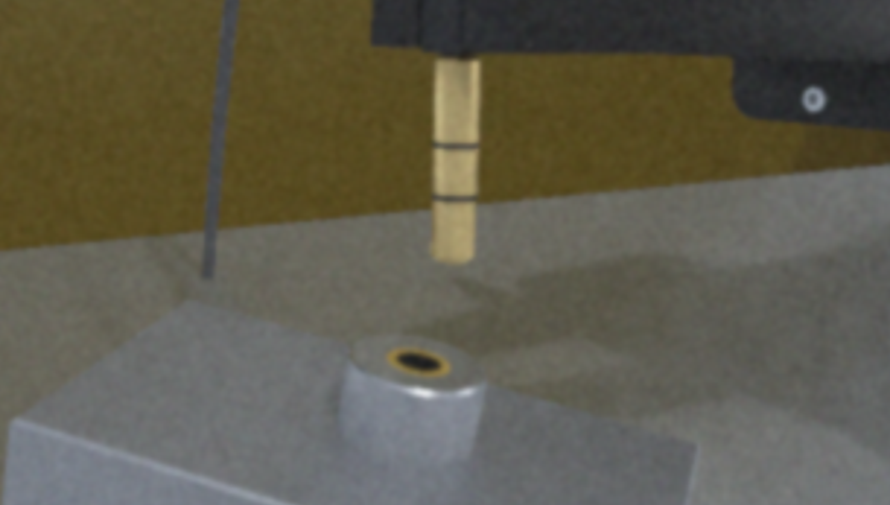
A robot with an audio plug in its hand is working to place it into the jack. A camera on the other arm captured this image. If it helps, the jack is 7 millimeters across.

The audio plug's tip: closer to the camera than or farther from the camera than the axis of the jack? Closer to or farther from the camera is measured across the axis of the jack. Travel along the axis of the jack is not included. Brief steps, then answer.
Tip at (452, 261), jack at (418, 362)
Gap along the axis ≈ 15.9 mm
Pushed straight in, it lands at (432, 360)
Its miss has a component of 4.9 px farther from the camera
Scale that way ≈ 2.58 px/mm
Offset = 4.9 / 2.58 = 1.9 mm
So: farther
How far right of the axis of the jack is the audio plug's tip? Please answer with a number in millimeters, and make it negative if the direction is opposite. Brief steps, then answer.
Tip at (452, 261), jack at (418, 362)
Gap along the axis ≈ 15.9 mm
Pushed straight in, it lands at (432, 360)
Its miss has a component of 12.9 px right
Scale that way ≈ 6.72 px/mm
Offset = 12.9 / 6.72 = 1.9 mm
So: 1.9
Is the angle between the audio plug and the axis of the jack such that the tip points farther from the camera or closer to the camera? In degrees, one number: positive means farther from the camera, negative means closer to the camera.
-8
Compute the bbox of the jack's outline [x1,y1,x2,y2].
[395, 352, 441, 372]
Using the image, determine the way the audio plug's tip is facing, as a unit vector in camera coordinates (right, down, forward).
[-0.02, 0.98, 0.19]
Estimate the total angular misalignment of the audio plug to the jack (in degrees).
12°
